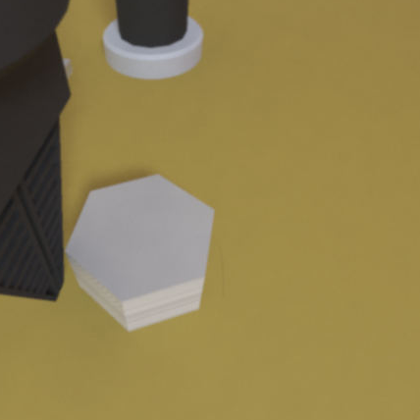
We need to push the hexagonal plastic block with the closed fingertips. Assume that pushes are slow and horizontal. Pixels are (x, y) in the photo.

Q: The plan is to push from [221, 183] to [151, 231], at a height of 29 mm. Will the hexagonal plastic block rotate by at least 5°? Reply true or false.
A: false
